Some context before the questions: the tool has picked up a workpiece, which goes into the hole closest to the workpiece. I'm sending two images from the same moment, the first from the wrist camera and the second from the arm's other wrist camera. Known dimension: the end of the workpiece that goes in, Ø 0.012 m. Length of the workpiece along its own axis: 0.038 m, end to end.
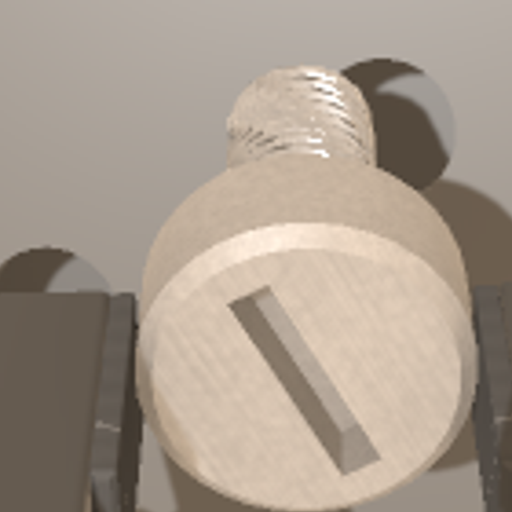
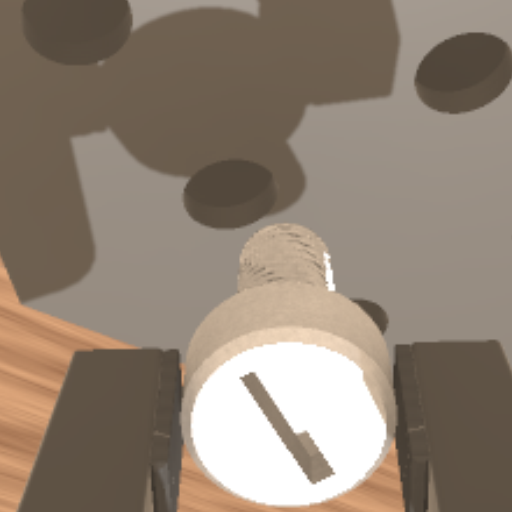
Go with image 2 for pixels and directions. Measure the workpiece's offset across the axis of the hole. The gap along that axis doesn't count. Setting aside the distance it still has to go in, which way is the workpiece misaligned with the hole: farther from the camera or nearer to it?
Farther

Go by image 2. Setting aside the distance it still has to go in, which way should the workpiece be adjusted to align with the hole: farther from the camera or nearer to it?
Nearer

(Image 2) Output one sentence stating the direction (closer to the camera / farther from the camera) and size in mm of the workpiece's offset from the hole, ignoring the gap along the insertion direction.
The workpiece is 2.1 mm farther from the camera.

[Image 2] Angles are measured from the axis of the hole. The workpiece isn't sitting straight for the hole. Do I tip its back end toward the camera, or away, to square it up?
Away

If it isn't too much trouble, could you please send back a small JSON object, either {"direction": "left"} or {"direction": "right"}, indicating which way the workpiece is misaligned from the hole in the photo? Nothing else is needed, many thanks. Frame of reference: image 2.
{"direction": "right"}

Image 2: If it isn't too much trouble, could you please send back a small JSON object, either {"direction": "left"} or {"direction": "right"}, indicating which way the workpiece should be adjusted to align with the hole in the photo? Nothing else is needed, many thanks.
{"direction": "left"}

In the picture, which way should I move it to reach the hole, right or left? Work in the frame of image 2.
left

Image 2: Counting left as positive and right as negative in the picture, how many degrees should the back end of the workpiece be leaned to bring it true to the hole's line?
-5°

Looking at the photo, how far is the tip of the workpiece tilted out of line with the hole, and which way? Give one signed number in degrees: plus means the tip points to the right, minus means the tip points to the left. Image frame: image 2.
5°

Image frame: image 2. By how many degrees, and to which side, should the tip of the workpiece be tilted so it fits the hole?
5° to the left
